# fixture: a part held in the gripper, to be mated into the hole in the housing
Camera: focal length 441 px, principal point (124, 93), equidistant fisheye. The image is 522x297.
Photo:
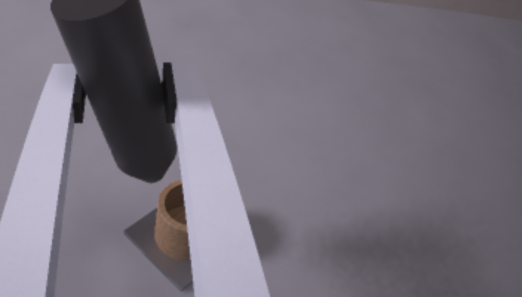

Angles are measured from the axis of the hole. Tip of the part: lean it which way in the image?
Left

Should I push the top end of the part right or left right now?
Right

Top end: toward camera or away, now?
toward

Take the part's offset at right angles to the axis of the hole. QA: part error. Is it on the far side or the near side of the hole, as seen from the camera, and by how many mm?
Near side, 14 mm

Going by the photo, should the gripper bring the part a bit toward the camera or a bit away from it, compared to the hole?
A bit away from the camera, 14 mm.
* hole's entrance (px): (190, 203)
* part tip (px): (152, 172)
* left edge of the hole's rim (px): (164, 200)
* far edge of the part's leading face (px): (154, 162)
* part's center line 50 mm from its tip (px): (115, 62)
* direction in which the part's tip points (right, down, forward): [0.24, 0.70, 0.68]
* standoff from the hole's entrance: 34 mm
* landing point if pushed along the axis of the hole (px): (148, 226)
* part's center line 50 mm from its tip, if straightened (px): (161, 51)
